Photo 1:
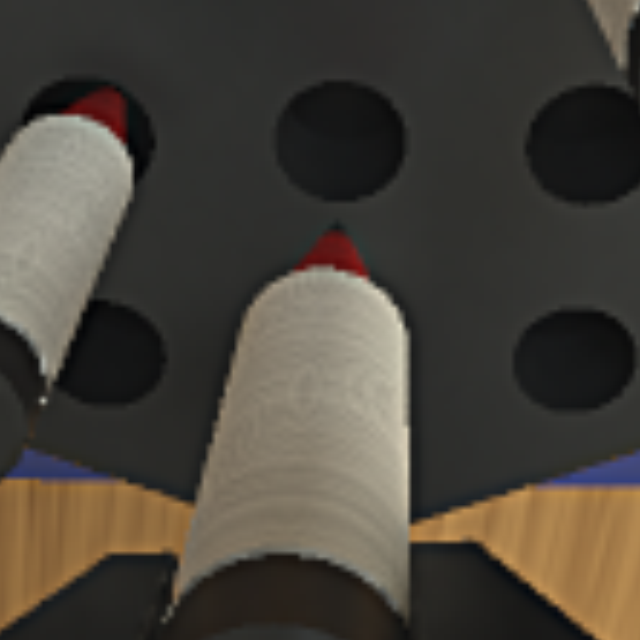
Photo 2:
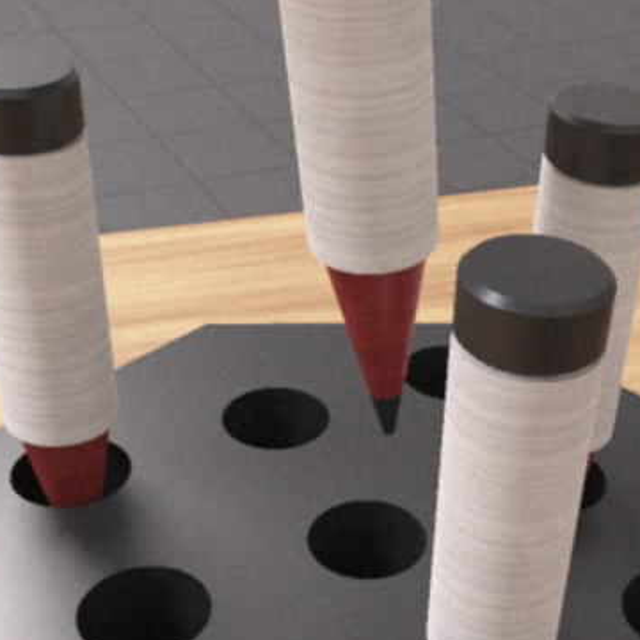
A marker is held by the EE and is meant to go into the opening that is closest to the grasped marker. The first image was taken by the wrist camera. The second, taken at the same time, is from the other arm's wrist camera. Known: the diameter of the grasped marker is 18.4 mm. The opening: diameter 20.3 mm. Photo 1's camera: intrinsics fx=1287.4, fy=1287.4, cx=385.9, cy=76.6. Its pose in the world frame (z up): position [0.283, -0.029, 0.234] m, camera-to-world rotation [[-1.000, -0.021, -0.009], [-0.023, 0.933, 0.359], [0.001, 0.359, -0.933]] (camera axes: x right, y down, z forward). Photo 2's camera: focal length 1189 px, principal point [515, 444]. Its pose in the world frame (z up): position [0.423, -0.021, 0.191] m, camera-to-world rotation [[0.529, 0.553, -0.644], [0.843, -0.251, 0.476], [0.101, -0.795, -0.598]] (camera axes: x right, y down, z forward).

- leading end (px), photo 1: [337, 228]
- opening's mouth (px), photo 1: [340, 142]
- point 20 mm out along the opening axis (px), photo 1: [335, 201]
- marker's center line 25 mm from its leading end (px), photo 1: [328, 305]
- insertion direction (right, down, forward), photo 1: [0.00, -0.36, 0.93]
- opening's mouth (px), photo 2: [367, 538]
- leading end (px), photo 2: [389, 431]
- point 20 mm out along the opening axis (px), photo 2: [370, 444]
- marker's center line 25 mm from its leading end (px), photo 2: [378, 301]
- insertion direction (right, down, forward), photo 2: [-0.10, 0.79, 0.60]
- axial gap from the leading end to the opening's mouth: 21.4 mm
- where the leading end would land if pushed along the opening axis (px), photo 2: [384, 531]
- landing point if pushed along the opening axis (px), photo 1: [342, 162]
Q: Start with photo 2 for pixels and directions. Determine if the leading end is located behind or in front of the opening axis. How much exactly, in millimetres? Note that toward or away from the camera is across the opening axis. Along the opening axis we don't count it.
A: 1.8 mm behind
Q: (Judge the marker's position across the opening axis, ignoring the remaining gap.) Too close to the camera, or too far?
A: Too far.
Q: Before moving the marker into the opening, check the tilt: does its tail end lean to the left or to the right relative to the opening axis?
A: left
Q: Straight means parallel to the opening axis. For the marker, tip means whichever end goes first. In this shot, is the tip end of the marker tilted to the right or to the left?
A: It's tilted to the right.
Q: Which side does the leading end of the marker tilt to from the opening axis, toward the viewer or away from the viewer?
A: away
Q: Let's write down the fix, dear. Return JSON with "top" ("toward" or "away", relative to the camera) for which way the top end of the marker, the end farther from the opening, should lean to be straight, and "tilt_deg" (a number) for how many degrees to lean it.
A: {"top": "away", "tilt_deg": 3.6}
